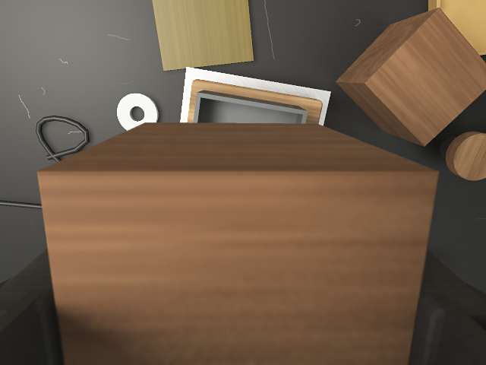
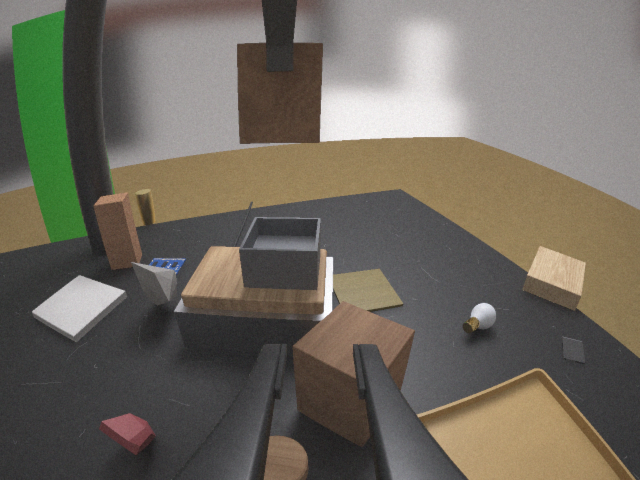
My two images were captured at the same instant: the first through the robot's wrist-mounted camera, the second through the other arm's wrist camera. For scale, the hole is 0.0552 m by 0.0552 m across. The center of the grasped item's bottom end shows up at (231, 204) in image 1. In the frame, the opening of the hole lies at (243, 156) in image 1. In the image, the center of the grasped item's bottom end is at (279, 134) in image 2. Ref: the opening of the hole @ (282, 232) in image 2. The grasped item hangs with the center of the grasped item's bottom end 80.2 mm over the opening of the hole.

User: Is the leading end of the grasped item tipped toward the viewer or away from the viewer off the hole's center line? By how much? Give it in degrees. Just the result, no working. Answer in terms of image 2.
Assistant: 3 degrees away
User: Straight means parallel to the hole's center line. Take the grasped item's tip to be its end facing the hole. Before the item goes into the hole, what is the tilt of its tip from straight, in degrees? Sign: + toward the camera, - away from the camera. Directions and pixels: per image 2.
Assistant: -3°
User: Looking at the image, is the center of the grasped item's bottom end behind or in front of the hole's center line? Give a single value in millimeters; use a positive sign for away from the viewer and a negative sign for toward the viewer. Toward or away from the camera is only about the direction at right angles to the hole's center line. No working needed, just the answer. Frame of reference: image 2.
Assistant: 4
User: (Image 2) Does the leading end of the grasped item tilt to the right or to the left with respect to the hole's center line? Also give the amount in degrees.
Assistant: 1 degree left
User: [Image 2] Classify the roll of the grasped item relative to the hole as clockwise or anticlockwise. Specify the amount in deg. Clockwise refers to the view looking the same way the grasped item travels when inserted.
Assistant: 9 degrees anticlockwise
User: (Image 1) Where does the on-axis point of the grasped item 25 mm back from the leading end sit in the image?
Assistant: (234, 233)
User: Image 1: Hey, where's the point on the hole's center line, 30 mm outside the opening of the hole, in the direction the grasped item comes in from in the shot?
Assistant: (244, 169)
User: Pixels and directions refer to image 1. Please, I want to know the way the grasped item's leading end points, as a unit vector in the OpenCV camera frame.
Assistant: [-0.05, -0.26, 0.96]
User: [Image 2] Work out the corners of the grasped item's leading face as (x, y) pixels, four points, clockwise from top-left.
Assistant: (246, 127), (312, 126), (319, 143), (239, 144)
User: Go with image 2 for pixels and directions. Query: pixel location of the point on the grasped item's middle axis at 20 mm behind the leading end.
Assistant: (279, 108)
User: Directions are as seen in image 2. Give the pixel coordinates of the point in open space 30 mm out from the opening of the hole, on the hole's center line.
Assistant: (281, 198)
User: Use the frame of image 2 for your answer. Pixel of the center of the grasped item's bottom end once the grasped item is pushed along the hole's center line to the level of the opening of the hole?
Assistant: (283, 229)
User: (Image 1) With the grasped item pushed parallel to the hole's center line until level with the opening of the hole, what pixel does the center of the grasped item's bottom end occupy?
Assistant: (235, 154)
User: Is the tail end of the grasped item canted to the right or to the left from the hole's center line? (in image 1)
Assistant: right
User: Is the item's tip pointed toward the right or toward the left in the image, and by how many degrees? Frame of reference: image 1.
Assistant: Toward the left, 3°
